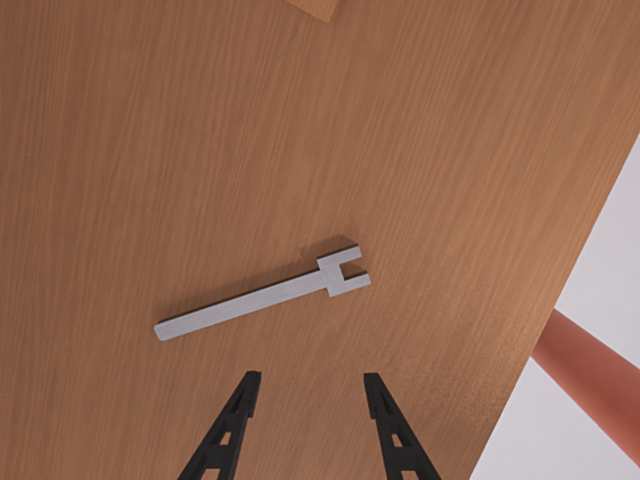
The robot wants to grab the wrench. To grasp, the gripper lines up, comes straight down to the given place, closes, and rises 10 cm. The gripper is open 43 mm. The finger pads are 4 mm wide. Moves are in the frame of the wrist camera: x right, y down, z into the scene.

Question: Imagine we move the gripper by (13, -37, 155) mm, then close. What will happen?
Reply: It's held firmly, and lifts cleanly.
